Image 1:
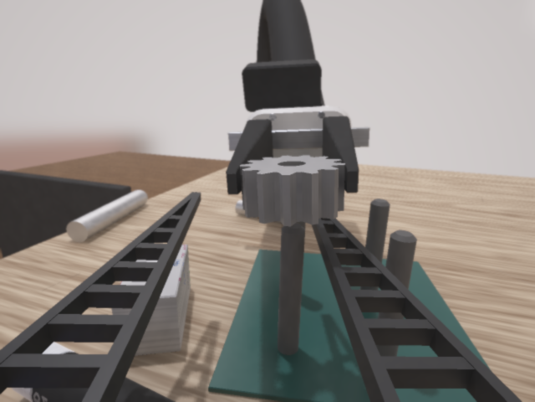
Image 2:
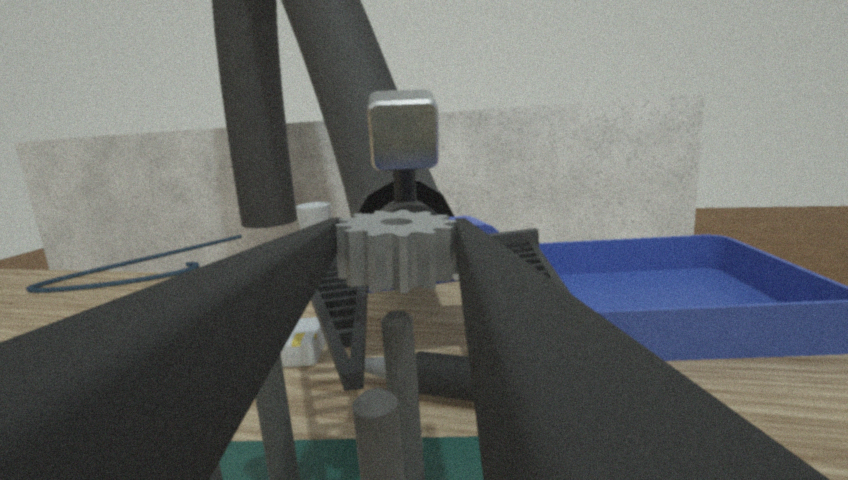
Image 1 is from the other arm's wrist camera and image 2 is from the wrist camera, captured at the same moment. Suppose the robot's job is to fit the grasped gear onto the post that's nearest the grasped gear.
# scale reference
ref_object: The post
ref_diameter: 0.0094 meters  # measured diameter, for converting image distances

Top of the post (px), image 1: [293, 225]
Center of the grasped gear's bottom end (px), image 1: [292, 207]
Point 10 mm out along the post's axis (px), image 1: [294, 201]
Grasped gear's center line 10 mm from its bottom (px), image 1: [292, 179]
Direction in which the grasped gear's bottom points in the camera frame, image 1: [0.04, 0.96, 0.29]
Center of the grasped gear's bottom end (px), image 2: [397, 272]
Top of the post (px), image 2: [396, 314]
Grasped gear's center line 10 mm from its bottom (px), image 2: [396, 240]
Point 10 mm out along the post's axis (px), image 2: [393, 282]
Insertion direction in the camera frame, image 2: [0.06, 0.97, 0.25]
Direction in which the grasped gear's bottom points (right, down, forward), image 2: [0.00, 0.97, 0.25]
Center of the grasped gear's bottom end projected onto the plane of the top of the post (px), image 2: [399, 303]
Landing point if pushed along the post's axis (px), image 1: [291, 234]
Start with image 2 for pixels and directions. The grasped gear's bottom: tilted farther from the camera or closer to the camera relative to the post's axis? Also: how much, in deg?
0°
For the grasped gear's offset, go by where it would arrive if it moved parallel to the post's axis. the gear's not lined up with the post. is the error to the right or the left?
to the right
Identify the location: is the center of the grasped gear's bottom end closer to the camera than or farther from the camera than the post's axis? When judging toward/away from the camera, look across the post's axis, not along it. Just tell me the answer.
Farther
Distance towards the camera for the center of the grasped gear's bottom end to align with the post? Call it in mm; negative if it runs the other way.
8.1
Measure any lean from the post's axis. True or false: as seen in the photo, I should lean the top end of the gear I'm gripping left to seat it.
True
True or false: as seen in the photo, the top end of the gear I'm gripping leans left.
False
